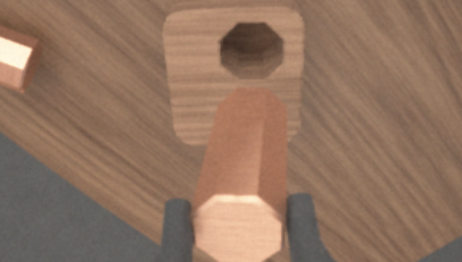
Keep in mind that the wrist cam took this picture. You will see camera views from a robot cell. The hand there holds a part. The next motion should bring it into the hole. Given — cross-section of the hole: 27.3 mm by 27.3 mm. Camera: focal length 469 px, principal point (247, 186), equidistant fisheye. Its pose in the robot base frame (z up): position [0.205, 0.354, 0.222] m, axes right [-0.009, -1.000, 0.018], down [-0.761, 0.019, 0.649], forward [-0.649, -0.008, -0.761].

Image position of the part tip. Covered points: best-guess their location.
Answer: (252, 116)

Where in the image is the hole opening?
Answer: (251, 52)

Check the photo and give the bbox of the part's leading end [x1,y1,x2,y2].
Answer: [221, 88, 284, 142]

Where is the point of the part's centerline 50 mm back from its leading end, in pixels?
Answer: (242, 197)

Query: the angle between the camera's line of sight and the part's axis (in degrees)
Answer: 30.0 degrees

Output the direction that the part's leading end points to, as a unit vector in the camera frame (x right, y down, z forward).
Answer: [0.07, -0.62, 0.78]

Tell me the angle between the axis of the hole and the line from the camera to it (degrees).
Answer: 24.2 degrees

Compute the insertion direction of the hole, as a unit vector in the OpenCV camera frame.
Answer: [-0.02, -0.65, 0.76]

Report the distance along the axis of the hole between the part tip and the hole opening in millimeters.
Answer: 30.4 mm

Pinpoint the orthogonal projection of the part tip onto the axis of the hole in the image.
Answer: (253, 85)

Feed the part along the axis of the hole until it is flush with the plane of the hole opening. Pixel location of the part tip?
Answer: (251, 81)

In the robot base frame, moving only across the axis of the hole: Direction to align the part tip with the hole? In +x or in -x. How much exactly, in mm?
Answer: +x, 14.0 mm

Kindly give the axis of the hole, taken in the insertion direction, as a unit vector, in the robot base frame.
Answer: [0.00, 0.00, -1.00]

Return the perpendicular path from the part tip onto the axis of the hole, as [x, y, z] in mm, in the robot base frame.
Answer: [14.0, -0.4, 0.0]

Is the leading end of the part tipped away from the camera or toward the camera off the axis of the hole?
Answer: away

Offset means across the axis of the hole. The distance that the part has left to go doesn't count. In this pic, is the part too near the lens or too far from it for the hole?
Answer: Too far

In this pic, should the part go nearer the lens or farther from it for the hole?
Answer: Nearer

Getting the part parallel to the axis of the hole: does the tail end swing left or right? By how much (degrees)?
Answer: right, 5.2 degrees

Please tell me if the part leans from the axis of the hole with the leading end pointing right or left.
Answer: right

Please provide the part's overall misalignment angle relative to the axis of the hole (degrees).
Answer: 5.7 degrees

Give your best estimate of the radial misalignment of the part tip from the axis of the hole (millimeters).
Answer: 14.0 mm
